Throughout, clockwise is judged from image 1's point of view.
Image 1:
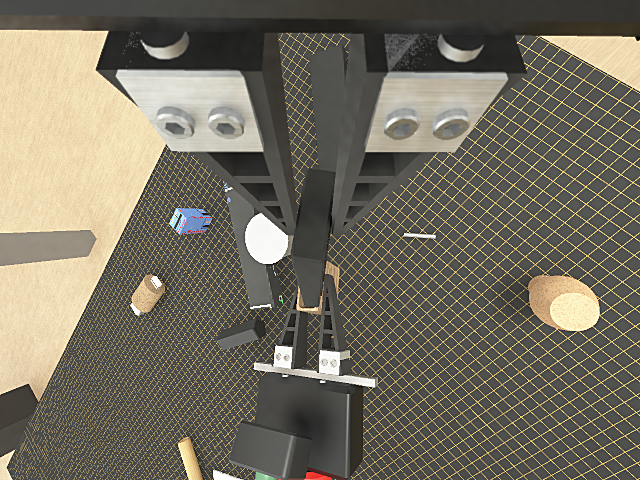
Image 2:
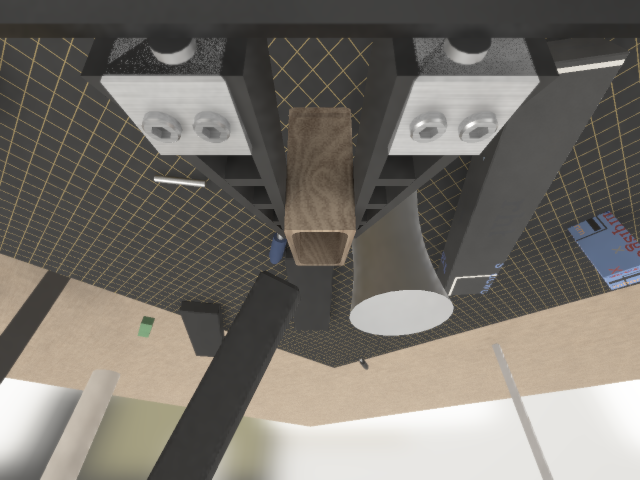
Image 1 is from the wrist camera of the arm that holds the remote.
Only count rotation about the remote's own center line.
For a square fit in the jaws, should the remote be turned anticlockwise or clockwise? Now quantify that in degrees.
anticlockwise, 8°

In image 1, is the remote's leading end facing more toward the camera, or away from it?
away
